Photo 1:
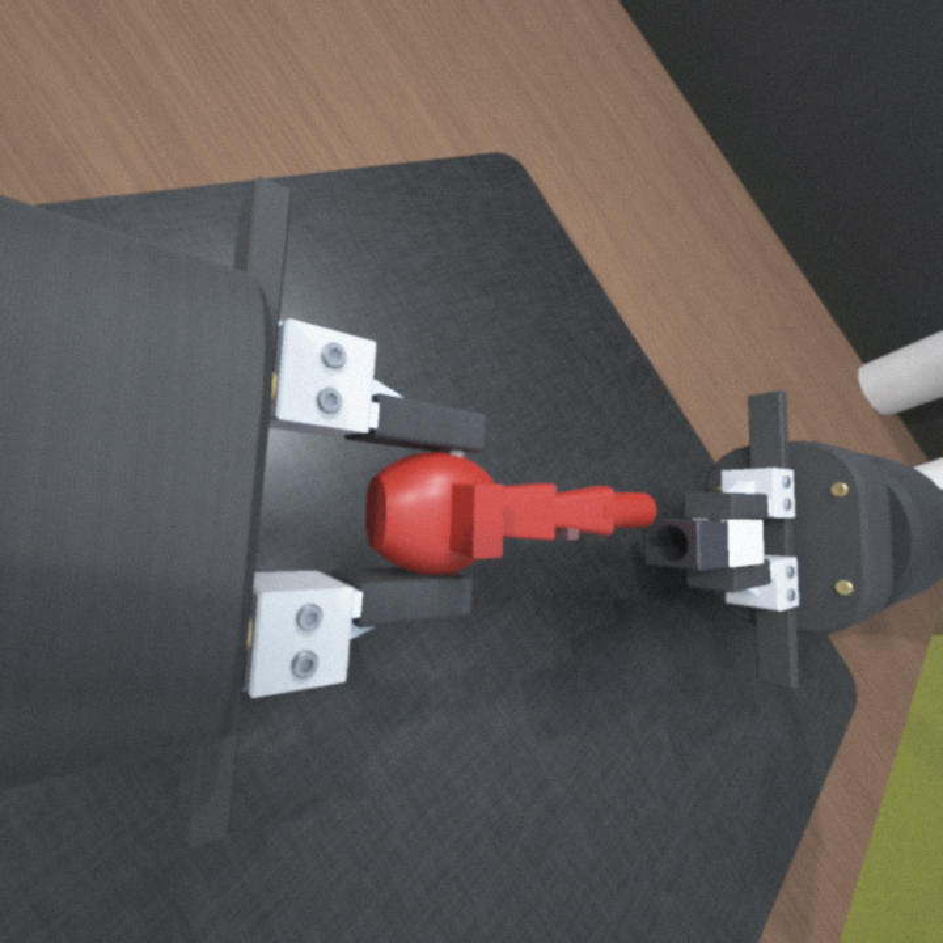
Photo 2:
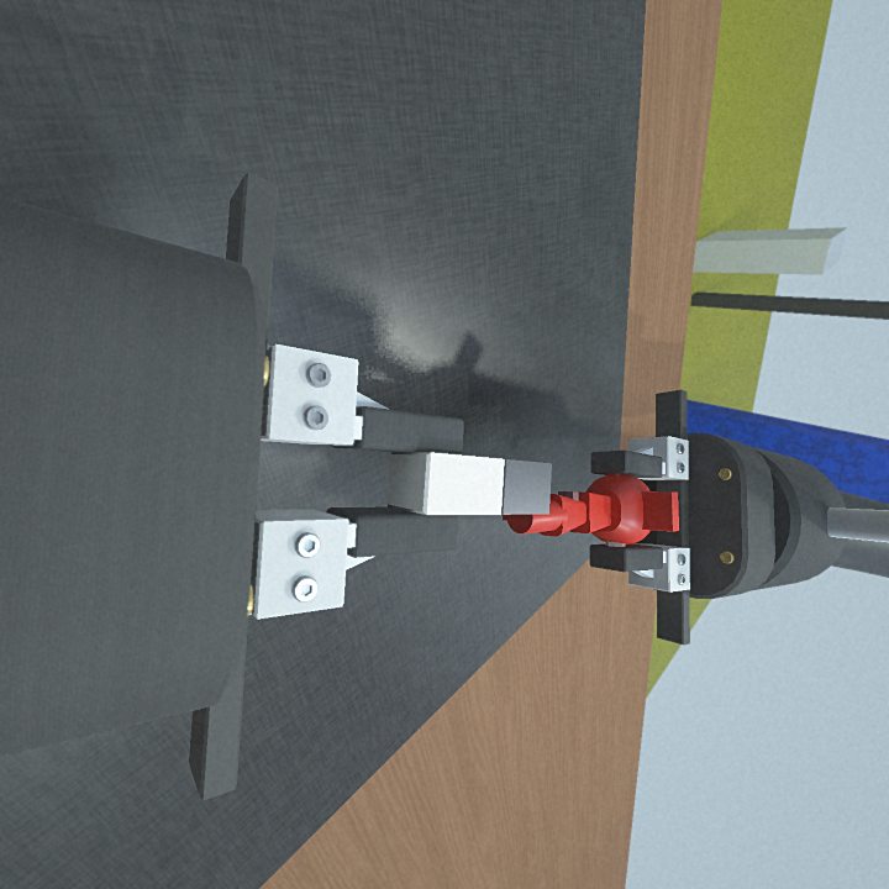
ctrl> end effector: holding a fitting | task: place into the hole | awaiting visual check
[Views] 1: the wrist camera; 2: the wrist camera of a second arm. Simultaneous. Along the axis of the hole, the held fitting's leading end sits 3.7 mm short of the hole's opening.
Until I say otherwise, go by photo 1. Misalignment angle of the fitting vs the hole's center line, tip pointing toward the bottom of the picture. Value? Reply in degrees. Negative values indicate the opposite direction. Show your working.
Tip at (643, 510)
50 mm back along its center line: (496, 511)
If it were straight, that would be at (516, 507)
The difference has a component of 3.3 px toward the bottom of the picture
At about 4.26 px/mm, that's 3.3 / 4.26 = 0.8 mm
Its tail end leans asin(0.8 / 50) = 1° that way, so its tip points toward the top of the picture
=> -1
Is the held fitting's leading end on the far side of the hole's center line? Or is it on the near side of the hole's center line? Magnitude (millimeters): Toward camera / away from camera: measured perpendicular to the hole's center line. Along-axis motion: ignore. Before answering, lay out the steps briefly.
Photo 1: tip at (643, 510), hole at (670, 543)
Photo 2: tip at (519, 517), hole at (528, 486)
Let g be the gap along the axis, d the offset away from photo 1's camera, and s the offset downward in photo 1
s ≈ -9.6 mm
In photo 1 it looks 6.4 mm out along the axis: 0.51 g + 0.86 d + 0.05 s = 6.4
In photo 2 it looks -2.3 mm out along the axis: 0.68 g - 0.73 d + 0.06 s = -2.3
Solving: g = 3.7 mm, d = 5.8 mm
=> 5.8 mm to the far side
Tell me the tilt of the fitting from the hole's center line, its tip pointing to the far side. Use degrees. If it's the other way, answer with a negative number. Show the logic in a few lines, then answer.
If it were straight, the fitting would be seen about 33° from end-on
It's seen about 42° from end-on
Its tail end leans 42 - 33 = 9° to the far side, so its tip points to the near side
=> -9
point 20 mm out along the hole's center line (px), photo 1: (628, 545)
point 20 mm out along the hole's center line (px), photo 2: (574, 488)
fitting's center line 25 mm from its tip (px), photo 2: (563, 513)
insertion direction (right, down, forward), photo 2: [-0.80, -0.08, -0.60]
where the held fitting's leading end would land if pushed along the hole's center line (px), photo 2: (510, 517)
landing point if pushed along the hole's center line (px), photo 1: (650, 510)
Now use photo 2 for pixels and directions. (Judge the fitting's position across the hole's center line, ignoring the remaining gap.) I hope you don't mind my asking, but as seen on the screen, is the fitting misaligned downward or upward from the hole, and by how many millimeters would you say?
Downward, 8.7 mm
